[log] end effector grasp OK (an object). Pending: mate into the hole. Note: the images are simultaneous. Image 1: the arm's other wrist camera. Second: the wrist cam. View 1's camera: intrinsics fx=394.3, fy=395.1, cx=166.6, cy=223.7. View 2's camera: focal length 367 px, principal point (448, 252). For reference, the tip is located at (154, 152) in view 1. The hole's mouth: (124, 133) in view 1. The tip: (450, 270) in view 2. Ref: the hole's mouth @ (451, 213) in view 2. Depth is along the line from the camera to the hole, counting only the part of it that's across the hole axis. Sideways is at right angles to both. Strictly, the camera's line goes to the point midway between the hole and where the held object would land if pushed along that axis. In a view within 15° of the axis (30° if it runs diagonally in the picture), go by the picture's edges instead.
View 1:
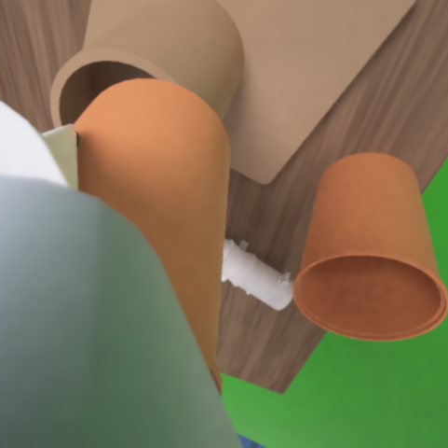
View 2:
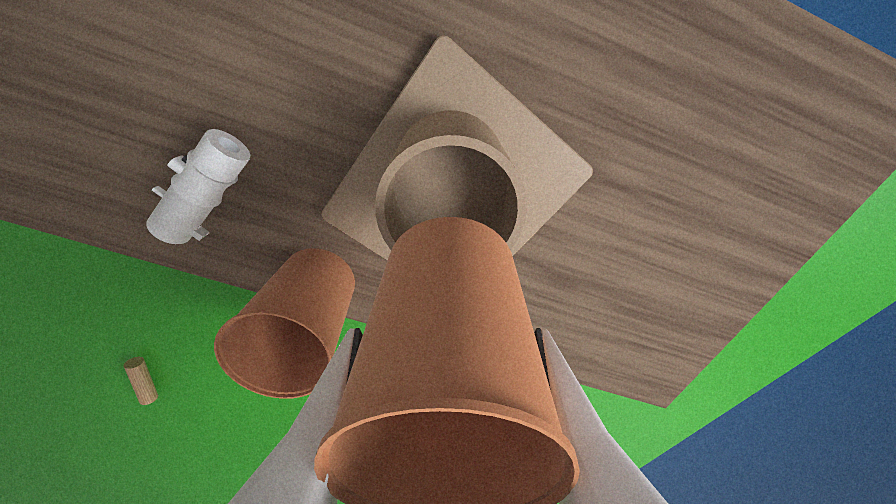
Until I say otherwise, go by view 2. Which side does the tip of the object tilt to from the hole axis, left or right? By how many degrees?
1° right

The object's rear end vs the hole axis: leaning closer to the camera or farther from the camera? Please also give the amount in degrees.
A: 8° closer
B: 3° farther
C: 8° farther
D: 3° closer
C

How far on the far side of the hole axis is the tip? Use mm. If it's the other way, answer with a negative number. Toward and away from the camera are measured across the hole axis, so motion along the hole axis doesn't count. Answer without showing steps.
17.9

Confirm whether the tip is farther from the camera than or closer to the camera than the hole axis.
Farther

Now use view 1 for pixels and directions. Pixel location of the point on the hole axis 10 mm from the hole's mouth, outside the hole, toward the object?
(112, 148)

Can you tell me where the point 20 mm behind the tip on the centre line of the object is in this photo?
(138, 192)

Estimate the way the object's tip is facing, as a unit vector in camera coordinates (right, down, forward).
[0.20, -0.69, 0.70]

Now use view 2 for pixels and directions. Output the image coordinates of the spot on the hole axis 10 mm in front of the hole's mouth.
(451, 223)

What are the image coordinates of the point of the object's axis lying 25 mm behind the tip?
(449, 319)

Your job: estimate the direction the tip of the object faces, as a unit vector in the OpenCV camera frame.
[0.02, -0.59, 0.81]

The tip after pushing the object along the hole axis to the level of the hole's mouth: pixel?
(450, 253)

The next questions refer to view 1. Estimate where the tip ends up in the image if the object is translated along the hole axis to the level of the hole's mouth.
(169, 129)
